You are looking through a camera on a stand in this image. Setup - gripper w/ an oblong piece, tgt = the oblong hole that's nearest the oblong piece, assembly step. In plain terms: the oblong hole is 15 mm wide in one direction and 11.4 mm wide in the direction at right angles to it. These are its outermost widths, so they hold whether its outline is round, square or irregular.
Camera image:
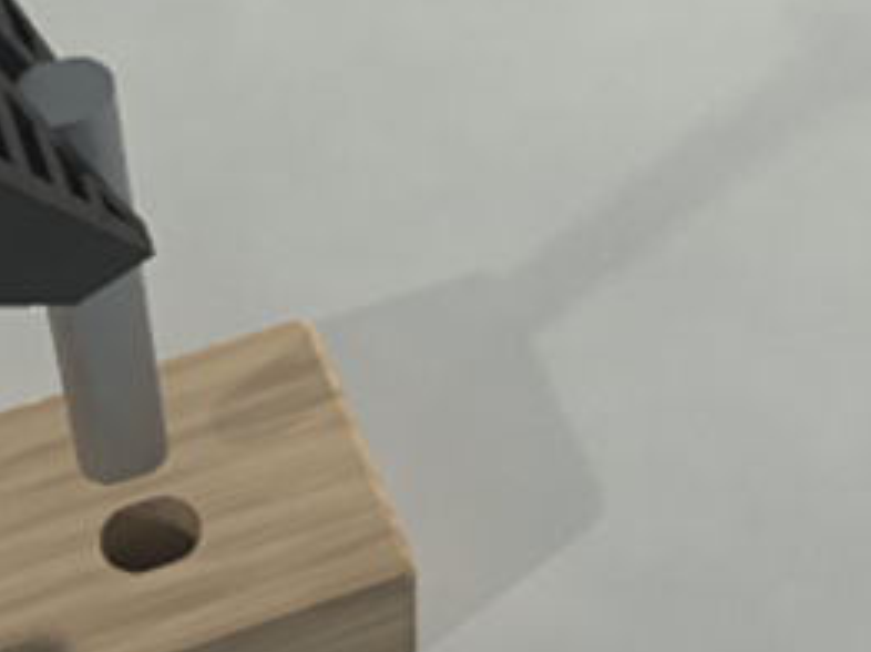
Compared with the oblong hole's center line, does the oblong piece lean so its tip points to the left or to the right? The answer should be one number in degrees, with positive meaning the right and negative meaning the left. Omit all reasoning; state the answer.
0
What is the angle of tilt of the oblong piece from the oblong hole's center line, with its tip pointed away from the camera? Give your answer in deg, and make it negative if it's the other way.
0
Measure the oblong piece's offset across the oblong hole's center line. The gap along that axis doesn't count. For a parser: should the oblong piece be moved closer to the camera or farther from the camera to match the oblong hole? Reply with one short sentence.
It should be moved closer to the camera.
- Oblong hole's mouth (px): [150, 534]
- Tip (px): [123, 452]
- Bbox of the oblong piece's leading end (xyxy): [77, 419, 168, 485]
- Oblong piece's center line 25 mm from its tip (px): [106, 355]
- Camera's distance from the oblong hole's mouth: 39.7 cm
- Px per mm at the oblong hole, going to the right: 7.0
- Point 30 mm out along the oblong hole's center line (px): [132, 426]
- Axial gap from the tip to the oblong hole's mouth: 15 mm
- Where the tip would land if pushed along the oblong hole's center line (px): [132, 504]
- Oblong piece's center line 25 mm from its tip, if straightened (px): [106, 356]
